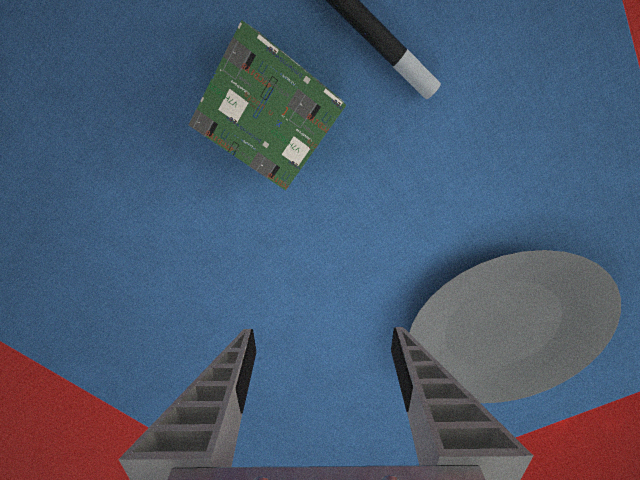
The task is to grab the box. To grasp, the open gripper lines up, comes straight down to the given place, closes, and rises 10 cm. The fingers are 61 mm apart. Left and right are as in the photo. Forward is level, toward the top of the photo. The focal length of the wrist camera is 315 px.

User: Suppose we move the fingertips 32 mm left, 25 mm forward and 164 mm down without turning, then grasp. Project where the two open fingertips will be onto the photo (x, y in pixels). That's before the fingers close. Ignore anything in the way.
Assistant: (249, 176) and (319, 175)

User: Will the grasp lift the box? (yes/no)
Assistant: no

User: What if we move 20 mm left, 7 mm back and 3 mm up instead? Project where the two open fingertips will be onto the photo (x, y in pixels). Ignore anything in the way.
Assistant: (209, 357) and (345, 355)

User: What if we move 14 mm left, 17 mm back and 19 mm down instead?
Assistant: (237, 336) and (353, 335)

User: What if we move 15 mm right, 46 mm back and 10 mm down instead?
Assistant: (293, 388) and (406, 387)

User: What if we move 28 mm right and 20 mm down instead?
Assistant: (317, 310) and (439, 308)
